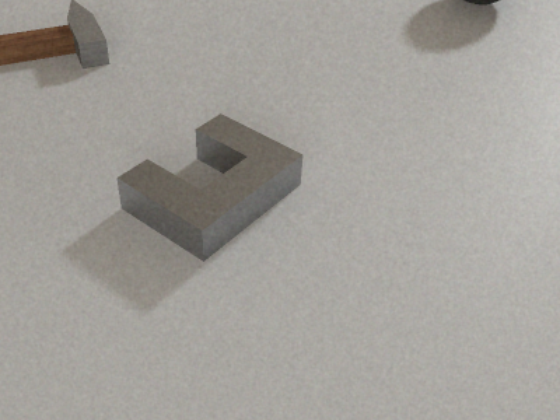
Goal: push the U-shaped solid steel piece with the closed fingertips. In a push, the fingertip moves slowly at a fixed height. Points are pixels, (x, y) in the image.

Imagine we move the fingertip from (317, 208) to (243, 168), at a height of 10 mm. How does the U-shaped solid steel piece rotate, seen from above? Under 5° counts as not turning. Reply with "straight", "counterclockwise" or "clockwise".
counterclockwise

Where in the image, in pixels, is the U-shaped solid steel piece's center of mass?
(219, 184)

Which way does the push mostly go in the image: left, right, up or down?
left
